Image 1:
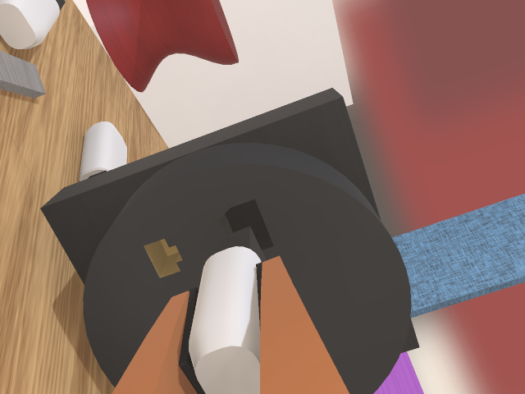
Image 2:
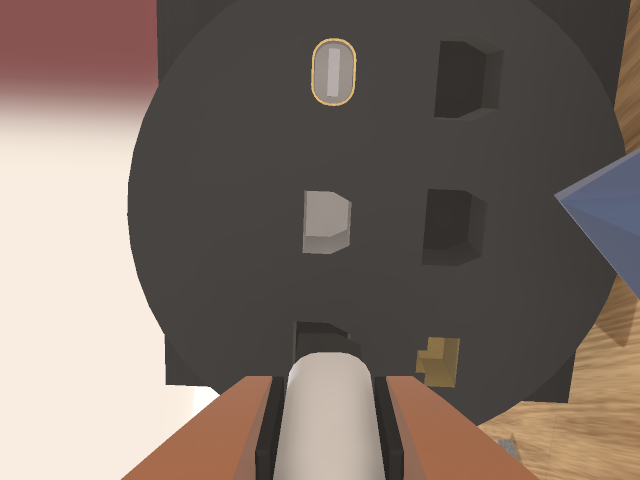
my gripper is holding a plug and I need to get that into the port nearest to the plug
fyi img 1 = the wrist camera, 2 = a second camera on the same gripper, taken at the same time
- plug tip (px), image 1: [241, 257]
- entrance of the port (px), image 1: [244, 230]
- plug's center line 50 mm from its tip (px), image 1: [235, 382]
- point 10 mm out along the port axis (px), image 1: [244, 244]
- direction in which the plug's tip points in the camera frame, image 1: [-0.02, -0.35, 0.94]
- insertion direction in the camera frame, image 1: [-0.02, -0.35, 0.94]
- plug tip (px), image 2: [329, 369]
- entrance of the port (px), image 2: [321, 357]
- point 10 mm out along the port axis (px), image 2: [320, 377]
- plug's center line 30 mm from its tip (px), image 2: [329, 455]
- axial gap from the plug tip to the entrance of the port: 11.7 mm
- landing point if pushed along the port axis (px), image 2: [329, 346]
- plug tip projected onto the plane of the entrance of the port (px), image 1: [242, 239]

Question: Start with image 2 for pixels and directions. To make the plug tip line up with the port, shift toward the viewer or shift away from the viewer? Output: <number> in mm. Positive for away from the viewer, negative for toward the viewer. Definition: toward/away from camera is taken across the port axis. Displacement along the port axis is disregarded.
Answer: 2.8

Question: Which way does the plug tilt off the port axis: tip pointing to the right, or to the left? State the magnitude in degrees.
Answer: 0 deg

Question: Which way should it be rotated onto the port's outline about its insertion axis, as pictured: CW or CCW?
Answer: CW

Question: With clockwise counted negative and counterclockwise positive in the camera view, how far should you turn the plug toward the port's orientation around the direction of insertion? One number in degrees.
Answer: -3°
